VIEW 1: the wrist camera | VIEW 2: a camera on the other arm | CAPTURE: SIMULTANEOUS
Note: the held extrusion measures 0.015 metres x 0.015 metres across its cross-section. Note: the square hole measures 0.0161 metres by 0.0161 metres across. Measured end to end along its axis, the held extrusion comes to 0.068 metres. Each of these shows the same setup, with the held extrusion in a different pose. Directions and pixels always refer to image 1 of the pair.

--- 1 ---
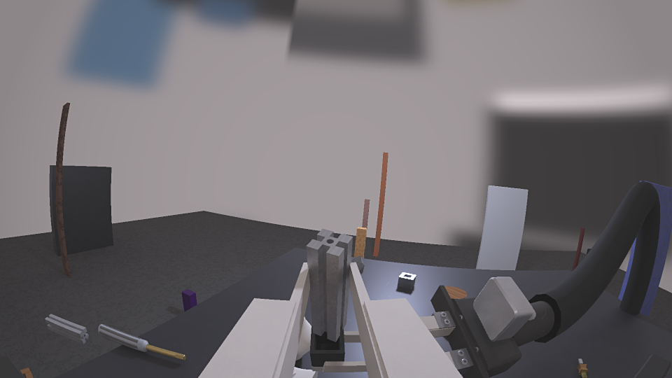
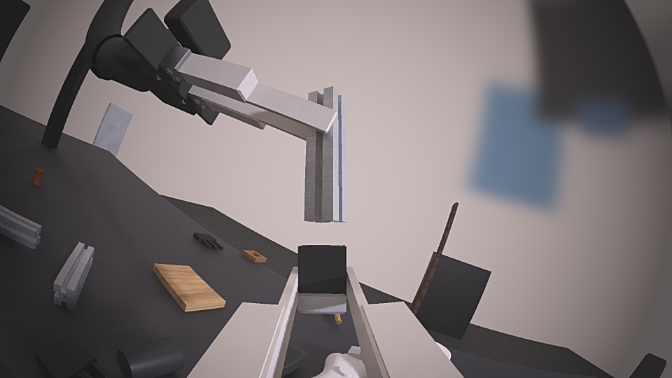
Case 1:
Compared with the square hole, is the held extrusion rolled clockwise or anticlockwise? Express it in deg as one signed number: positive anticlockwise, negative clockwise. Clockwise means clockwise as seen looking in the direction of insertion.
-26
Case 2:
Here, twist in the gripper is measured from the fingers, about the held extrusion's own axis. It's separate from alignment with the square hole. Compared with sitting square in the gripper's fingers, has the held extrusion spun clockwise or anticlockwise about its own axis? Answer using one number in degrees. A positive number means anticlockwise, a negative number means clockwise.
-26

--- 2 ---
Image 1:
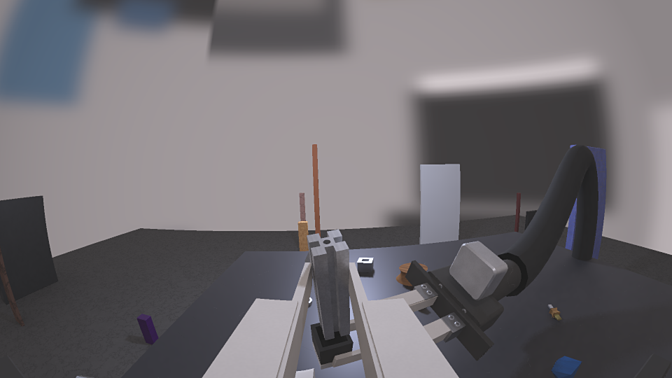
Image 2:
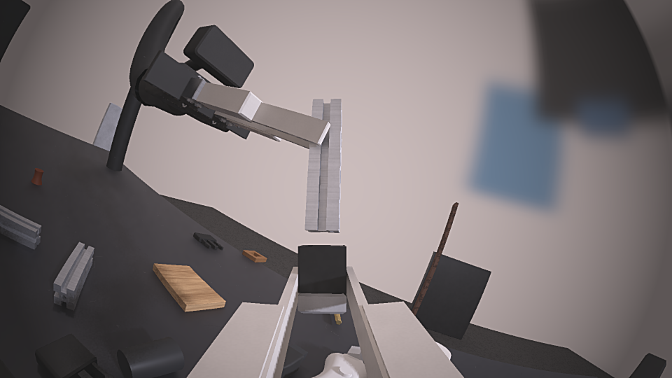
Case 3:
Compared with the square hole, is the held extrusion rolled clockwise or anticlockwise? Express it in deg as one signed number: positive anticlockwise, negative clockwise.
-3
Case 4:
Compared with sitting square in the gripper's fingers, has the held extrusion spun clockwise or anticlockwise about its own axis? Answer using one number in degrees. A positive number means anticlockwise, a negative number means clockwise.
15

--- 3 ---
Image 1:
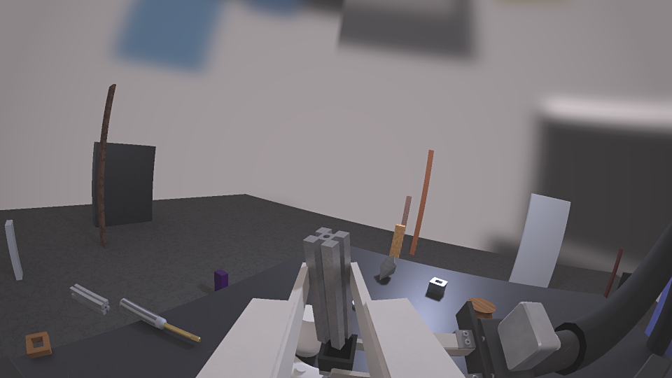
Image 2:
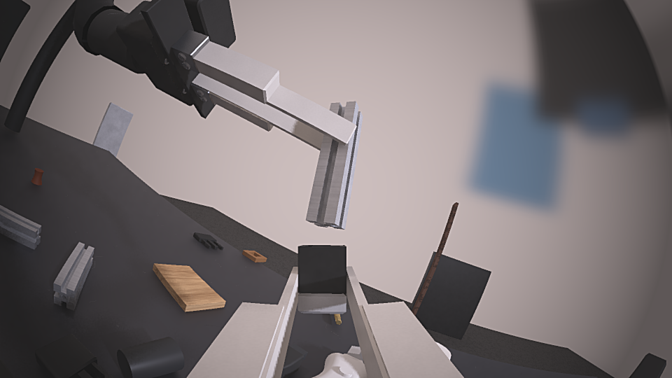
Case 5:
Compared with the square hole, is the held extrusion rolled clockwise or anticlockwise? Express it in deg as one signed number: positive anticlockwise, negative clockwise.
-21
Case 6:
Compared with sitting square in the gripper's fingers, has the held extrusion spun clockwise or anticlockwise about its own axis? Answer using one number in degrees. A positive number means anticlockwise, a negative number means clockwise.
-32

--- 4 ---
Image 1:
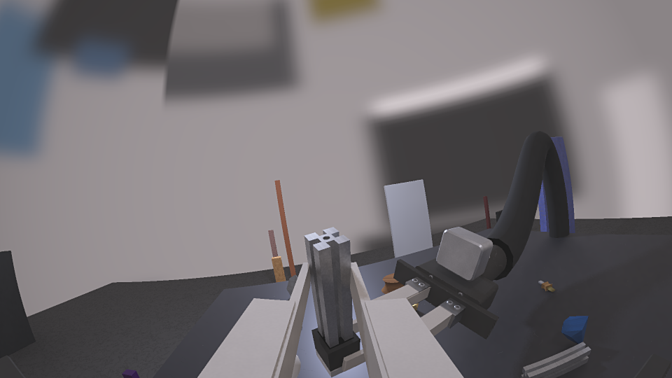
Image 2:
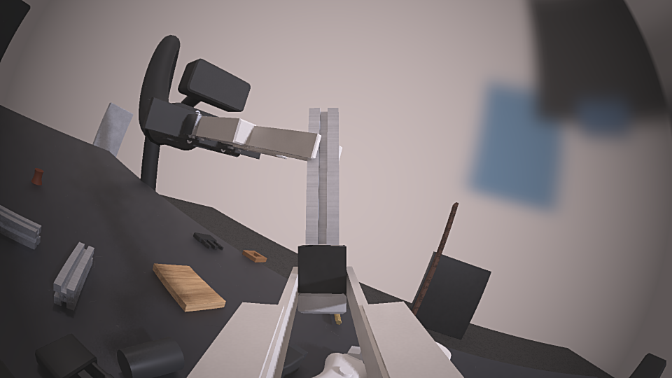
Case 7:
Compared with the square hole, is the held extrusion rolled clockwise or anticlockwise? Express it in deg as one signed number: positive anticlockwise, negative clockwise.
0
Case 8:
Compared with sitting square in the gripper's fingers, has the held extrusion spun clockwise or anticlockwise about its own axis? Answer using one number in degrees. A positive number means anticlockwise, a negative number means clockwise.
28
